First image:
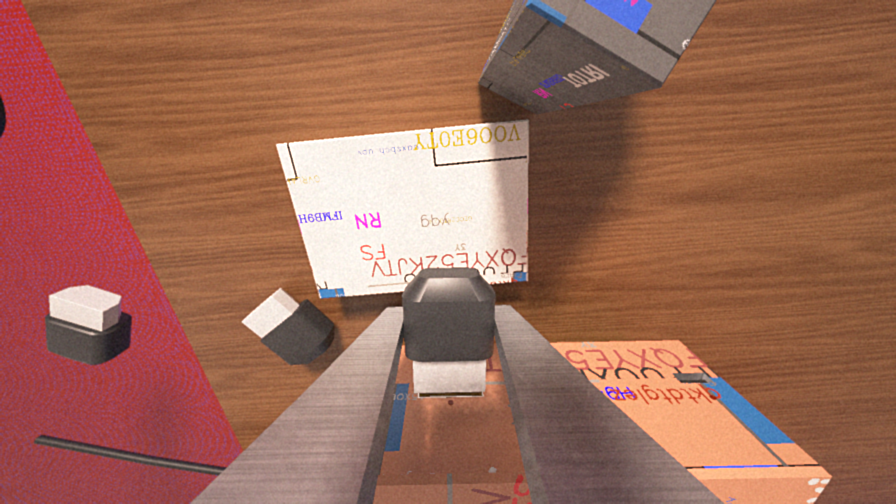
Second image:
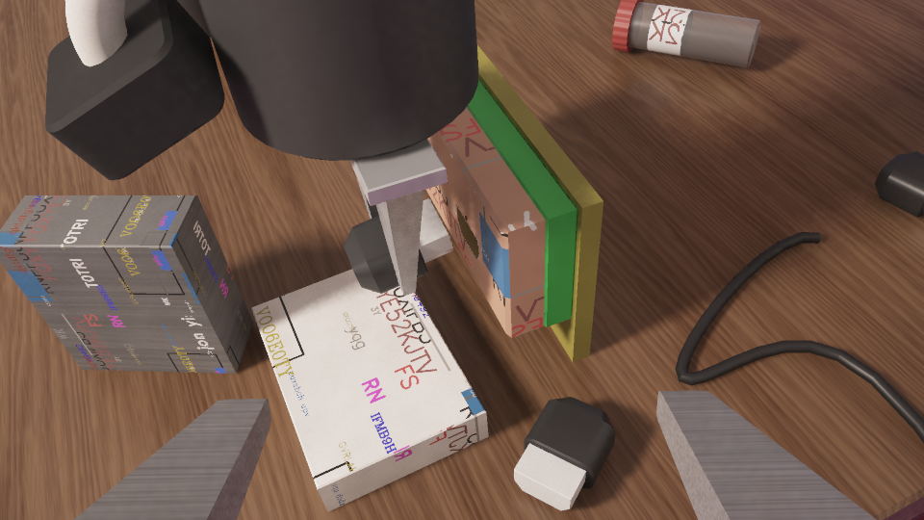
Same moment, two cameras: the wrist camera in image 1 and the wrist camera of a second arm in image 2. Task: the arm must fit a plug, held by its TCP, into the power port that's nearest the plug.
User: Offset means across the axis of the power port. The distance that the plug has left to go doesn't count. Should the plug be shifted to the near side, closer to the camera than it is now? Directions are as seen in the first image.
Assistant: No

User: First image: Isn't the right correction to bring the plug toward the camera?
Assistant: No

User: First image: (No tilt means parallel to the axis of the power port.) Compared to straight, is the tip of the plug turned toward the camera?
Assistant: Yes

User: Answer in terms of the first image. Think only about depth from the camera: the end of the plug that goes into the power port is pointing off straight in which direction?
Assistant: Toward the camera
